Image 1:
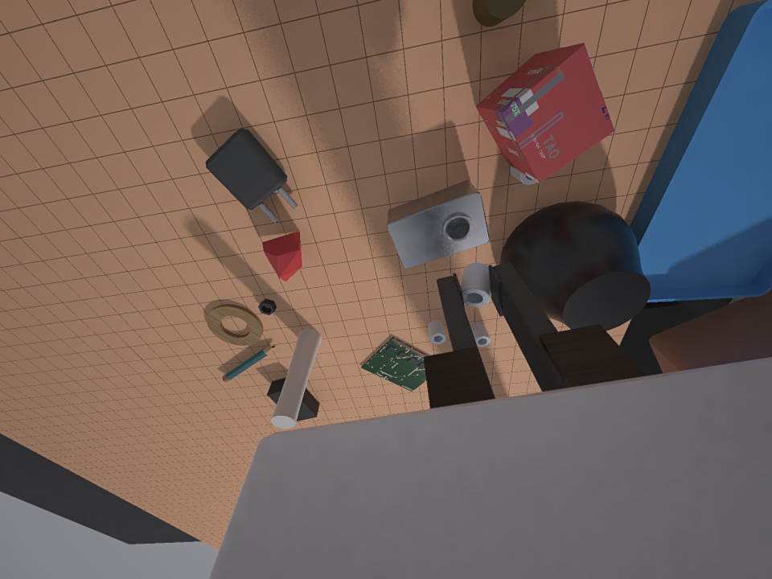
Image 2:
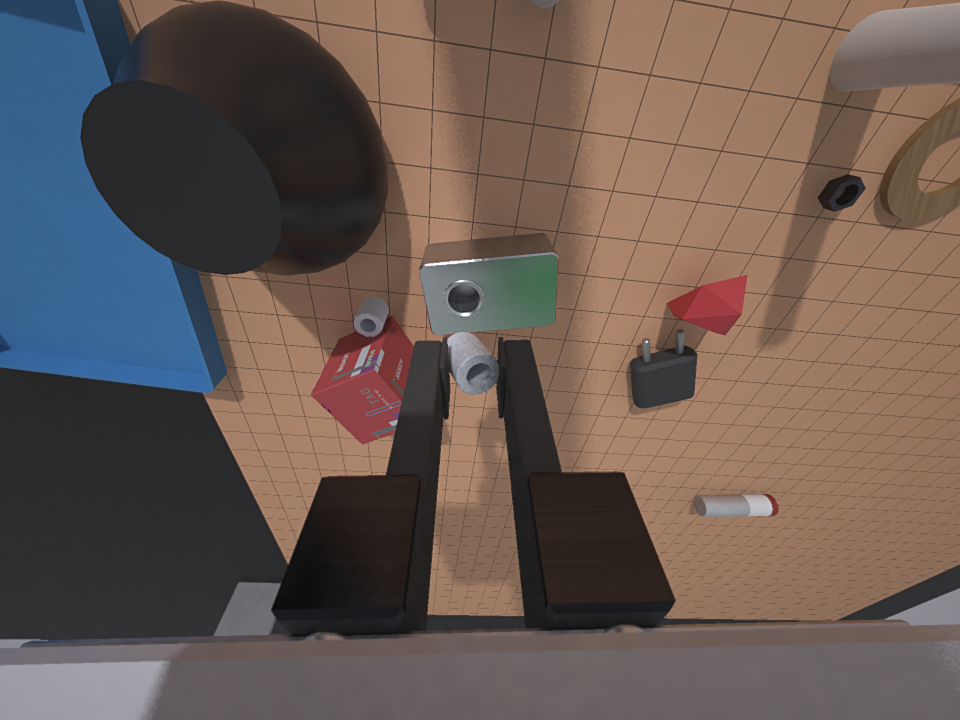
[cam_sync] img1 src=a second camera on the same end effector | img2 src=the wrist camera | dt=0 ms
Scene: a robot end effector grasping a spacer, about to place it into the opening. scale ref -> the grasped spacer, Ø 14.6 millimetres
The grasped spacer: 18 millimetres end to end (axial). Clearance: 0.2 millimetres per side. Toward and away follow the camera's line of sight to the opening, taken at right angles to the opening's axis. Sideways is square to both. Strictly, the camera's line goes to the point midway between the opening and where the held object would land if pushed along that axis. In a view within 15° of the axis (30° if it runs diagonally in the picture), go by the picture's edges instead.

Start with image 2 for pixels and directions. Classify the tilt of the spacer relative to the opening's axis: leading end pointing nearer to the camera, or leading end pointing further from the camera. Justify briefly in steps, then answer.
Leading end at (461, 351)
10 mm back along its center line: (470, 363)
If it were straight, that would be at (460, 369)
The difference has a component of 4.5 px nearer to the camera
At about 2.37 px/mm, that's 4.5 / 2.37 = 1.9 mm
Its back end leans asin(1.9 / 10) = 11° that way, so its leading end points further from the camera
=> further
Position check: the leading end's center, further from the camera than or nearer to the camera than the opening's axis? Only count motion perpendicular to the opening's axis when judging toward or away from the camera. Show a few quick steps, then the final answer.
Image 2: leading end at (461, 351), opening at (463, 300)
Image 1: leading end at (477, 272), opening at (458, 229)
Let g be the gap along the axis, d the offset away from image 2's camera, and s the offset to the right in image 2
s ≈ -0.4 mm
In image 2 it looks 17.8 mm out along the axis: 0.47 g + 0.88 d = 17.8
In image 1 it looks 25.0 mm out along the axis: 0.45 g - 0.84 d - 0.29 s = 25.0
Solving: g = 46.6 mm, d = -4.7 mm
=> nearer
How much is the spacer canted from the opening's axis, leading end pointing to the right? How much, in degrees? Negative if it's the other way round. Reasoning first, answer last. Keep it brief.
Leading end at (461, 351)
10 mm back along its center line: (470, 363)
If it were straight, that would be at (460, 369)
The difference has a component of 9.8 px to the right
At about 3.04 px/mm, that's 9.8 / 3.04 = 3.2 mm
Its back end leans asin(3.2 / 10) = 19° that way, so its leading end points to the left
=> -19
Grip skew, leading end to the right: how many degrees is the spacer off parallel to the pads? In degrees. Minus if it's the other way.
-19
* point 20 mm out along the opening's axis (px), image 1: (465, 243)
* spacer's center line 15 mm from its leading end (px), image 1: (474, 293)
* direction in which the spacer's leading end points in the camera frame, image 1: [0.28, -0.75, 0.60]
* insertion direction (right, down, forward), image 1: [0.01, -0.58, 0.81]
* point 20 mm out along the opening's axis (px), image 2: (463, 322)
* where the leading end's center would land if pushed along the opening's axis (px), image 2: (463, 291)
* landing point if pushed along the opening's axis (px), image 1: (459, 235)
